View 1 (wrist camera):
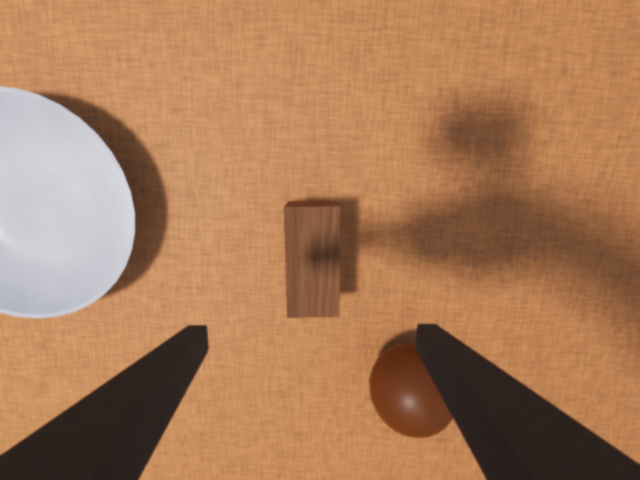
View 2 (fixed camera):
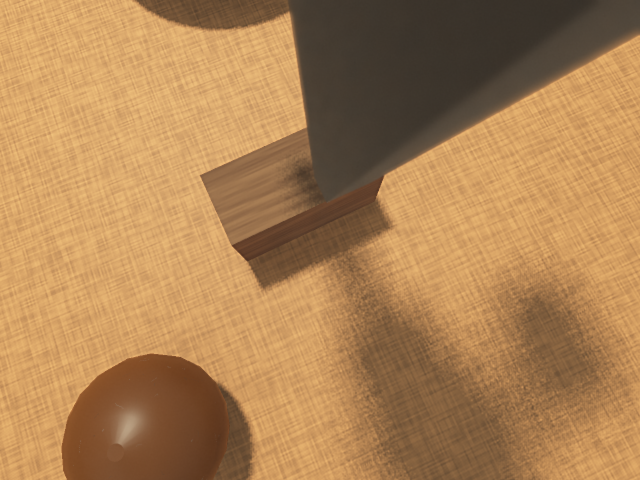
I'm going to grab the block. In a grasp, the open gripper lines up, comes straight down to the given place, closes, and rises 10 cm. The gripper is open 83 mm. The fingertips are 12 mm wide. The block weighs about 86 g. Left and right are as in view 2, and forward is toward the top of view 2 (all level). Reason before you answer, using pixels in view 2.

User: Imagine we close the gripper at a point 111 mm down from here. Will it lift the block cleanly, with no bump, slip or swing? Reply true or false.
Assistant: Open fingertips: (261, 112) and (329, 253)
Their height above the table: 37 mm
Way in: clear.
The fingers overlap it by 9 mm from their tips.
Width at the pads: 38 mm
Once gripped, the pads press on it head-on.
Weight: about 86 g
Center of mass: (295, 189), 1 mm horizontally from the middle of where it's gripped
The pads can hold that.
Answer: true
